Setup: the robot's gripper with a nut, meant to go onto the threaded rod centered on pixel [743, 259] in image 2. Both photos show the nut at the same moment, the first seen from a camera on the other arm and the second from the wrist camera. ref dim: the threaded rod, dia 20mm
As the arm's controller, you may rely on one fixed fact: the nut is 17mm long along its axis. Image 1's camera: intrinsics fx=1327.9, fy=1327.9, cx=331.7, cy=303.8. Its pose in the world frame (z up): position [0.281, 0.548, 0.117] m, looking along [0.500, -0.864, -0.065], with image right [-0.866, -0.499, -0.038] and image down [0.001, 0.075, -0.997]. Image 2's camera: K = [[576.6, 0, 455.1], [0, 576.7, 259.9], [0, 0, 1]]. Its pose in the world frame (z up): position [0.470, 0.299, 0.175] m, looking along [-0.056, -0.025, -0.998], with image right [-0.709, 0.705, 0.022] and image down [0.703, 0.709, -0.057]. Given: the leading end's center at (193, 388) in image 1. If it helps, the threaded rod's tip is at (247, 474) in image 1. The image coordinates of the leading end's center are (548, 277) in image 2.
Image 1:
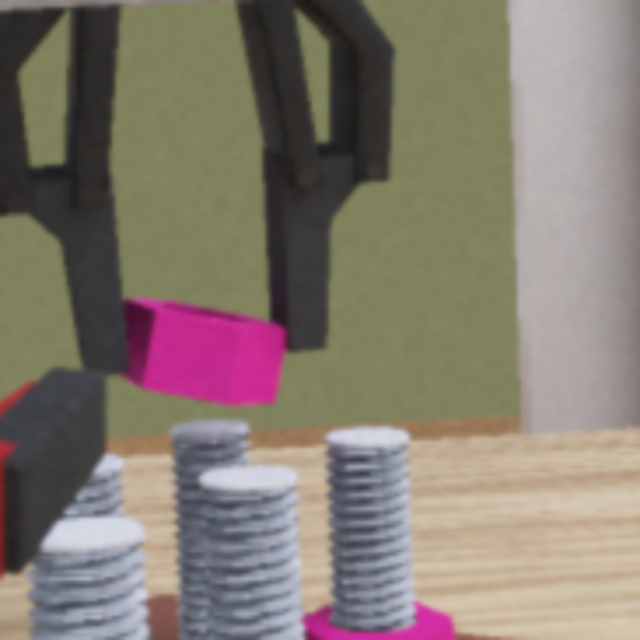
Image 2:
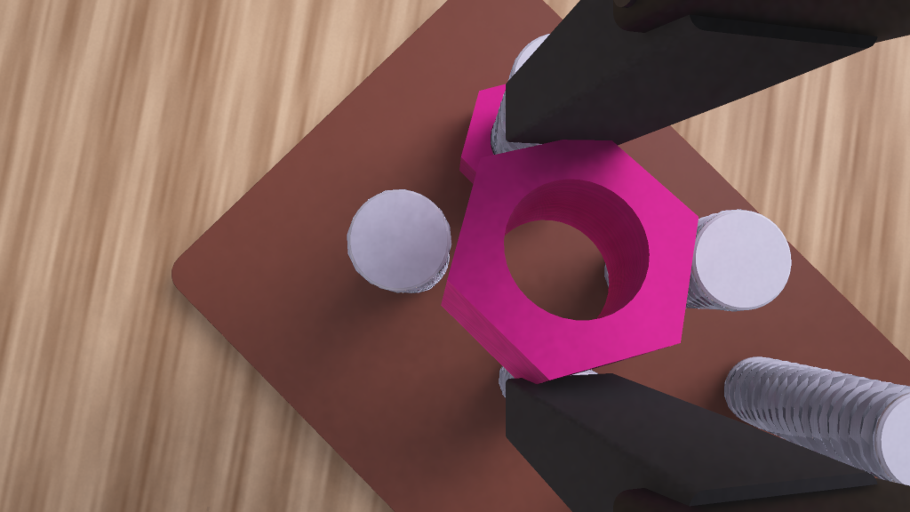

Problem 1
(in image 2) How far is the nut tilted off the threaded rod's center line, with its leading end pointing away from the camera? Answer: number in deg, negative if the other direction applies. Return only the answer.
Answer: -5
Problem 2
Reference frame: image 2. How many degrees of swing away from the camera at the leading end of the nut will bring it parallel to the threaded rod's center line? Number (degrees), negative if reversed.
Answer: 5
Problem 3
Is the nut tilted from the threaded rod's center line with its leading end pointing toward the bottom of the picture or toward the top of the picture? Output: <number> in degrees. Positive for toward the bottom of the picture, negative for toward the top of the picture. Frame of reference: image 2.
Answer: 12
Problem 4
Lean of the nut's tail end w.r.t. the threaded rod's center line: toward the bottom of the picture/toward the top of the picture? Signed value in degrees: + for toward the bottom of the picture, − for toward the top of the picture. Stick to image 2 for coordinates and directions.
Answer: -12
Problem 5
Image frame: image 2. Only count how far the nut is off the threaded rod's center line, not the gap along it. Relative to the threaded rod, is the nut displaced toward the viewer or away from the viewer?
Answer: Toward the viewer
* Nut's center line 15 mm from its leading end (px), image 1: (205, 322)
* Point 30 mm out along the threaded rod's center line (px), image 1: (241, 322)
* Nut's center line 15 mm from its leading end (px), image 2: (573, 251)
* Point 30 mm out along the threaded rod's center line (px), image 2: (856, 247)
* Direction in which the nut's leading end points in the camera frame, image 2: [-0.07, 0.28, 0.96]
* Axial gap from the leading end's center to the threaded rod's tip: 12.8 mm
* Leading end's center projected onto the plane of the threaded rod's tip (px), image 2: (536, 279)
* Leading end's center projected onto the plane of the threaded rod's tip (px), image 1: (195, 445)
